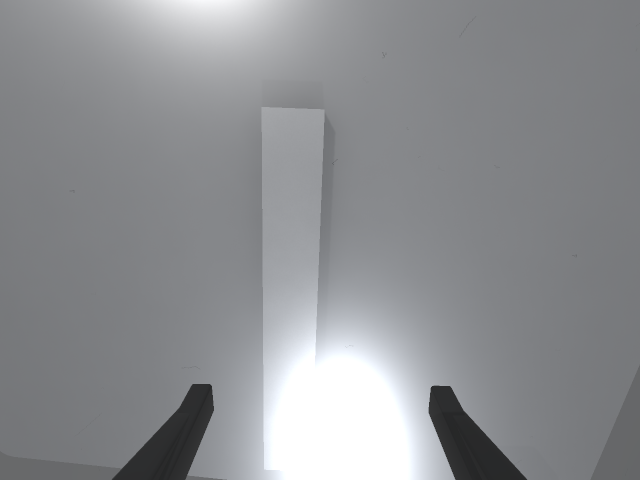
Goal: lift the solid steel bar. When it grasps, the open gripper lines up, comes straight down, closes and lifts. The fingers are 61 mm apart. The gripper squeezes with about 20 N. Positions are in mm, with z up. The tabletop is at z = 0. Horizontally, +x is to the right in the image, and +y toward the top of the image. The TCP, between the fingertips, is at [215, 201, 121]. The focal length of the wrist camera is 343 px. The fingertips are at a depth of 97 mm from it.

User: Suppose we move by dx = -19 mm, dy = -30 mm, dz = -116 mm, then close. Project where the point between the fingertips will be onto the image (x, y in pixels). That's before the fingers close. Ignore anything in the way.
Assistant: [291, 308]

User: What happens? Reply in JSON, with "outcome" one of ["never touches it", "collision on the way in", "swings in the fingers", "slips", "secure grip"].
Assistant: {"outcome": "secure grip"}

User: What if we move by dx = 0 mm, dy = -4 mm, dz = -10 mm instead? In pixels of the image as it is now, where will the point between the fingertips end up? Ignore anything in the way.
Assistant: [321, 388]

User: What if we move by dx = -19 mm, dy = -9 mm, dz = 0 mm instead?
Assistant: [256, 424]

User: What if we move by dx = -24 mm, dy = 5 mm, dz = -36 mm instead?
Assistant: [257, 321]

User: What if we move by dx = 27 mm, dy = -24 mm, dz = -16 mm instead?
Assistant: [398, 424]

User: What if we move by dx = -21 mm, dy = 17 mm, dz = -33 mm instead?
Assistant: [264, 294]

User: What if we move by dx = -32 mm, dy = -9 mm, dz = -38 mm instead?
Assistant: [240, 350]

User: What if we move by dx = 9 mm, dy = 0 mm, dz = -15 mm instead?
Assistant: [350, 366]

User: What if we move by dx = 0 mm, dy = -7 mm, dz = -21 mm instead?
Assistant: [321, 372]
